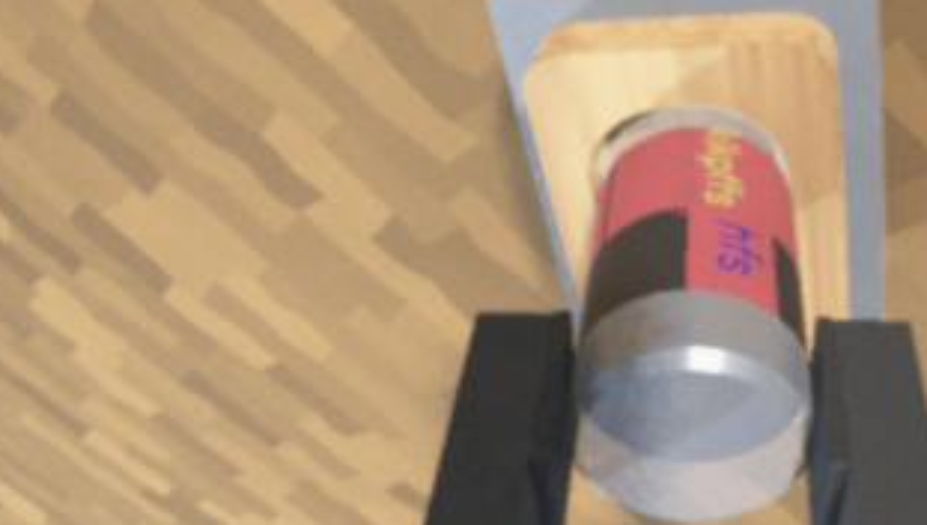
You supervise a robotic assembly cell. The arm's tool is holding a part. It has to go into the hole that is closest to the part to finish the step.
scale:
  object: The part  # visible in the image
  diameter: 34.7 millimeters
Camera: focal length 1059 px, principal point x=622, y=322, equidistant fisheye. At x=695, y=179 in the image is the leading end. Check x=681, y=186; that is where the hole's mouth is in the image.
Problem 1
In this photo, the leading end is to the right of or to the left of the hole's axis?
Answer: right
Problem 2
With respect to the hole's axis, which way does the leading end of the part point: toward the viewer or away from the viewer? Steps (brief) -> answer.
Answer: Leading end at x=695, y=179
50 mm back along its center line: x=692, y=361
If it were straight, that would be at x=649, y=379
The difference has a component of 23.8 px toward the viewer
At about 4.38 px/mm, that's 23.8 / 4.38 = 5.4 mm
Its back end leans asin(5.4 / 50) = 6° that way, so its leading end points away from the viewer
=> away
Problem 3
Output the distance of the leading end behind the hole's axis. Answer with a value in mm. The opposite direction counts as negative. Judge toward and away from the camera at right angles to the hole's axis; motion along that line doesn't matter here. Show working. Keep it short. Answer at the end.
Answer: Leading end at x=695, y=179, hole at x=681, y=186
Gap along the axis ≈ 2.5 mm
Pushed straight in, it lands at x=697, y=171
Its miss has a component of 18.3 px toward the viewer
Scale that way ≈ 4.13 px/mm
Offset = 18.3 / 4.13 = 4.4 mm
=> -4.4
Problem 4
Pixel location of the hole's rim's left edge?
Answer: x=589, y=165
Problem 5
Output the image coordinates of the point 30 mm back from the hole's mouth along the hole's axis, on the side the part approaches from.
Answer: x=655, y=294
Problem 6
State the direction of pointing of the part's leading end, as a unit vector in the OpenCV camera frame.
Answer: [0.06, -0.65, 0.76]
